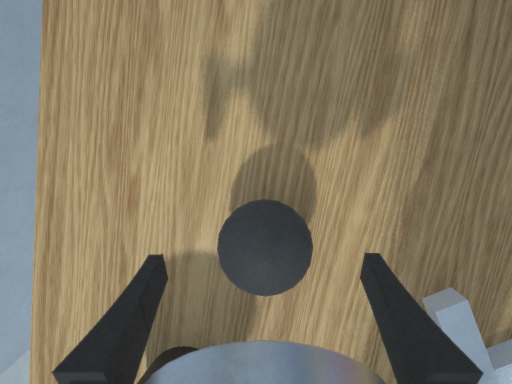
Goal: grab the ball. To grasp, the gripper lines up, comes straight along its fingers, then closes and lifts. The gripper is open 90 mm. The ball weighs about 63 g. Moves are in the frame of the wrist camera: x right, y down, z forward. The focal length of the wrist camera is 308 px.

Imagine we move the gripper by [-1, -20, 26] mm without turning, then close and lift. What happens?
It slips out as the fingers close.

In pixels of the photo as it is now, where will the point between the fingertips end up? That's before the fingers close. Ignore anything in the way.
[260, 217]

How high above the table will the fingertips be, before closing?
50 mm

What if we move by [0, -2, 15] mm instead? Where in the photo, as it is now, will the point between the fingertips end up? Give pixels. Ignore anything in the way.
[262, 255]

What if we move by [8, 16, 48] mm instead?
[274, 272]

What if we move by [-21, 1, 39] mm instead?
[226, 251]
